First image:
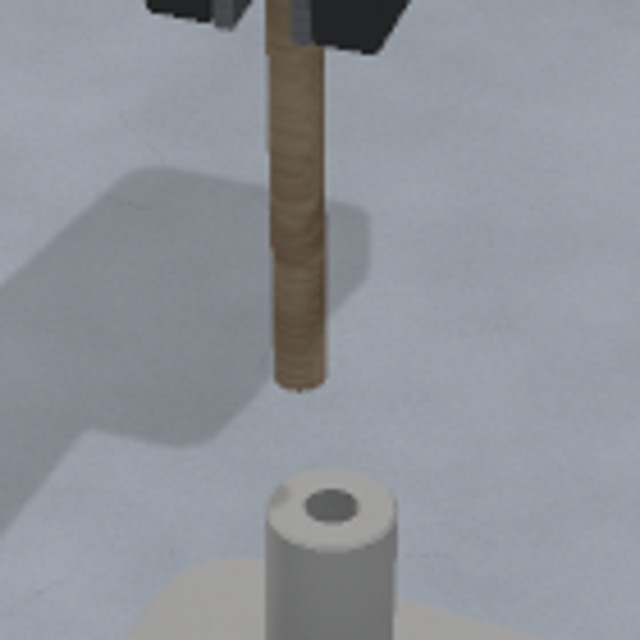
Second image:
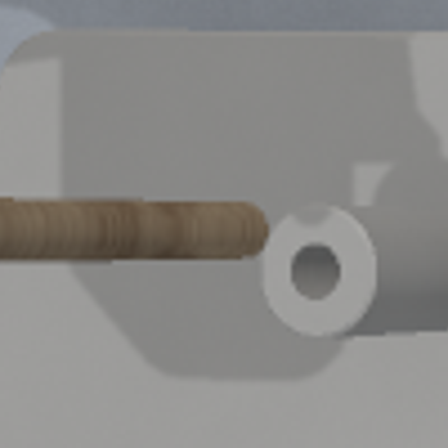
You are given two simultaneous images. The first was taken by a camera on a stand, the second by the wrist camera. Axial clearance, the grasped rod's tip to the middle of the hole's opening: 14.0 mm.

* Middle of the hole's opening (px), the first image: (331, 506)
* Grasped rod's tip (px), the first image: (300, 374)
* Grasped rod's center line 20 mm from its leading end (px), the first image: (297, 204)
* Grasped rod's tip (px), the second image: (245, 230)
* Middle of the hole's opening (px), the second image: (315, 271)
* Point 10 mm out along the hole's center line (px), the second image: (260, 272)
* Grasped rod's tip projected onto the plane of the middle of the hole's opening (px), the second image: (323, 231)
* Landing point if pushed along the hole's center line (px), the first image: (298, 492)

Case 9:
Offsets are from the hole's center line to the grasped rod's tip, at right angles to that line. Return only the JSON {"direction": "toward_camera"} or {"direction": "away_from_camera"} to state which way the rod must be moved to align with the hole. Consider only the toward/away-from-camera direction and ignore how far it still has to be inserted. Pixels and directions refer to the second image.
{"direction": "away_from_camera"}

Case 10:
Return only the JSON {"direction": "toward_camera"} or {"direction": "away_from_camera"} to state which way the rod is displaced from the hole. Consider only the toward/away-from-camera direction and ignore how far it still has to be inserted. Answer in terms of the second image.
{"direction": "toward_camera"}

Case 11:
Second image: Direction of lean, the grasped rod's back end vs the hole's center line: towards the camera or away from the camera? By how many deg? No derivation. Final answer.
5° away

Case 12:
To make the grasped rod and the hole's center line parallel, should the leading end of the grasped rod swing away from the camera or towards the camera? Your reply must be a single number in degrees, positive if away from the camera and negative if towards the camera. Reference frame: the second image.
+5

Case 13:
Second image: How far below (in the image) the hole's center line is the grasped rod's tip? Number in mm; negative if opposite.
-4

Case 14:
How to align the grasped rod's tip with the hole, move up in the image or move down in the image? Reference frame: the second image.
Down
